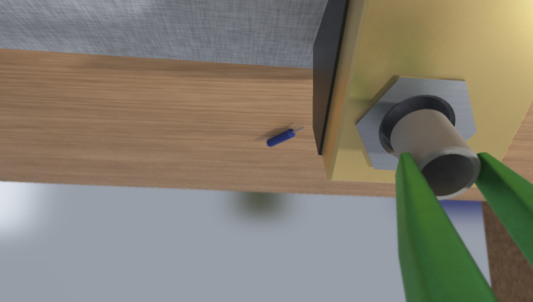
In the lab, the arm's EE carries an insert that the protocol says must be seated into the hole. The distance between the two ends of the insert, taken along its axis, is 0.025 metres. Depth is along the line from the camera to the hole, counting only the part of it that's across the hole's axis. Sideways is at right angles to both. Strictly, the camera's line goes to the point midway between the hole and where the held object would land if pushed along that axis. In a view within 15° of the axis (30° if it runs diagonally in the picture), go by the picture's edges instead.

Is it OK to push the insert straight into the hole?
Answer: Yes. It's lined up and straight, so guide it straight in.
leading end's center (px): (420, 135)
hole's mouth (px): (416, 128)
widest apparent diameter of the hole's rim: 72 px
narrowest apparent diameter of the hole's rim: 54 px
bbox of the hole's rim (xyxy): [382, 98, 451, 155]
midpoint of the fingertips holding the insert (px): (439, 163)
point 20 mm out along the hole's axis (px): (436, 159)
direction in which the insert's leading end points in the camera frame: [0.01, -0.56, 0.83]
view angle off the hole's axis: 37°
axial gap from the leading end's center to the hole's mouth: 3.0 mm
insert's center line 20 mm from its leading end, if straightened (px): (440, 167)
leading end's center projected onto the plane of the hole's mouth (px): (417, 130)
